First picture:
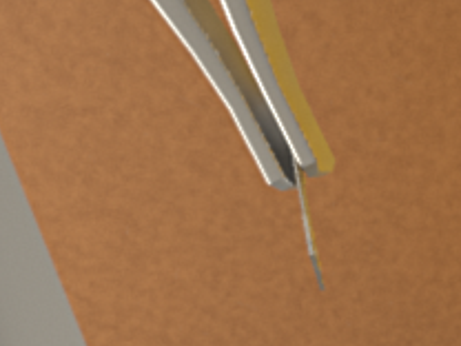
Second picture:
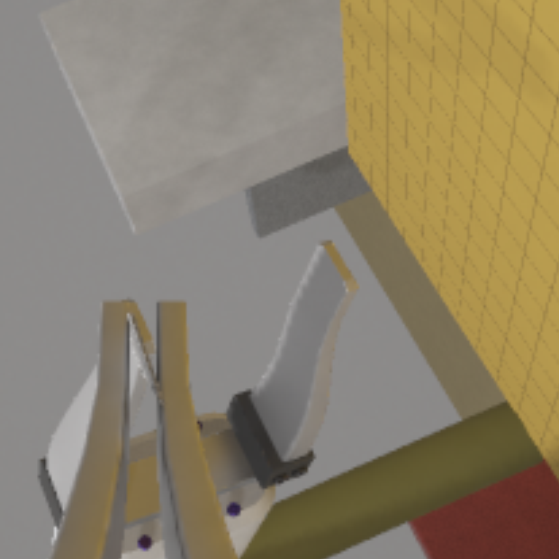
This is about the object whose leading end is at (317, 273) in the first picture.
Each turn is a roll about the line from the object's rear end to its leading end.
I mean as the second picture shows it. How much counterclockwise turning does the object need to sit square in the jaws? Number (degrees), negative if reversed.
-20
